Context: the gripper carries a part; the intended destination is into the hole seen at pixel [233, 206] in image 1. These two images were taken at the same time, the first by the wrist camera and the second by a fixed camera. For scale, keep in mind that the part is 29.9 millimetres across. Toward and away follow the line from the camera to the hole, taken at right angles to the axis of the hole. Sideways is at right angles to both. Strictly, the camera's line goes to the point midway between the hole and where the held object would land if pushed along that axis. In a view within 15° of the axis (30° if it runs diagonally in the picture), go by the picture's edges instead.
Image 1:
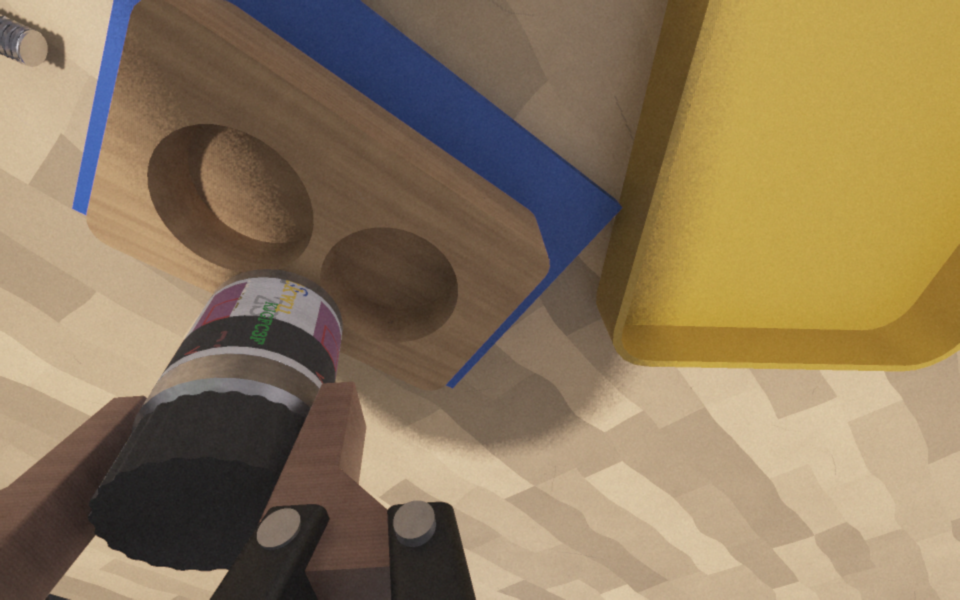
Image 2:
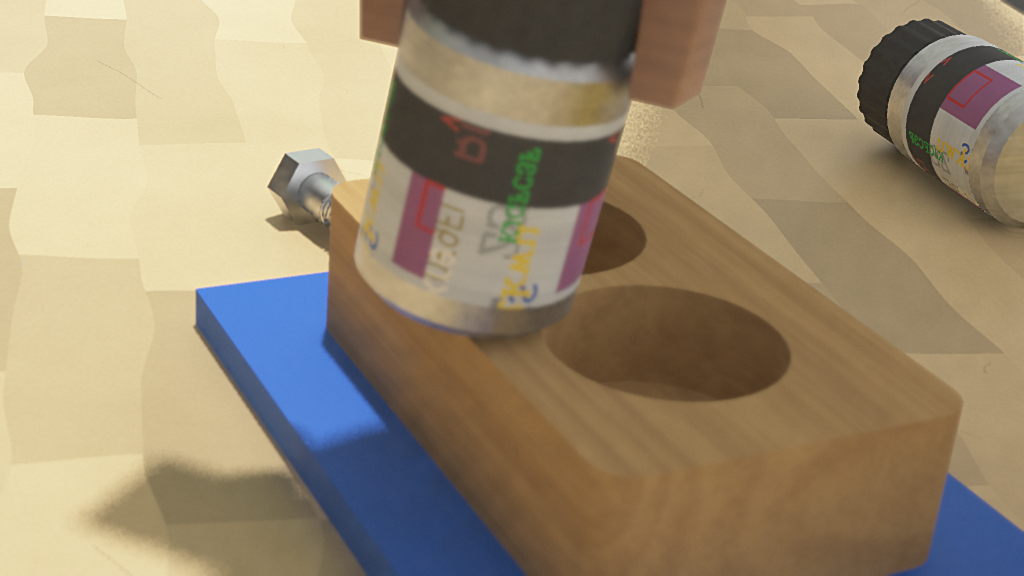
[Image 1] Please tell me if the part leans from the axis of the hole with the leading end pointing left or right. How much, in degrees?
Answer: 5° left
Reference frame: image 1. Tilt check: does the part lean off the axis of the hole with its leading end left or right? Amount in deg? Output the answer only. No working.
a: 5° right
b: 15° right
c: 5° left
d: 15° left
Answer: c
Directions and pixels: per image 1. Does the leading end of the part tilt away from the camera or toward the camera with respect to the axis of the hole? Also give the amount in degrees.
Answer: 7° away
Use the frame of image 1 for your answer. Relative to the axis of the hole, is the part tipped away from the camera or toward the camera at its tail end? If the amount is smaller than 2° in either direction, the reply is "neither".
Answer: Toward
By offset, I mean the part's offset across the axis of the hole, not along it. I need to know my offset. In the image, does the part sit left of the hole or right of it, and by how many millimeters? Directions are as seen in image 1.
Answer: Right of it, 21.8 mm
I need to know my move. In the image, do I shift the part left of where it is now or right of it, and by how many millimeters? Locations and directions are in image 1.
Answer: Left of it, 21.8 mm
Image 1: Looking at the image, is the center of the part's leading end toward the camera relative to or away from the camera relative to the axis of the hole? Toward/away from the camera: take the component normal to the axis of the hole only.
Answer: Away
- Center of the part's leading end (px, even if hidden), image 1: [279, 319]
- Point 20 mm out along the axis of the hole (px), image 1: [181, 251]
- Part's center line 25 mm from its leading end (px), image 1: [252, 392]
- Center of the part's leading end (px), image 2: [461, 286]
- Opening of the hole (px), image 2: [536, 228]
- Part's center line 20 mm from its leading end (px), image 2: [495, 153]
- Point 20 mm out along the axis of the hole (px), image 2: [549, 101]
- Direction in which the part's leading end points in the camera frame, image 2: [-0.23, 0.85, 0.47]
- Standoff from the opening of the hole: 2.2 mm
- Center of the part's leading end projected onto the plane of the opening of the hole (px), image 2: [460, 300]
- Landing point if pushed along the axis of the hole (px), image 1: [282, 313]
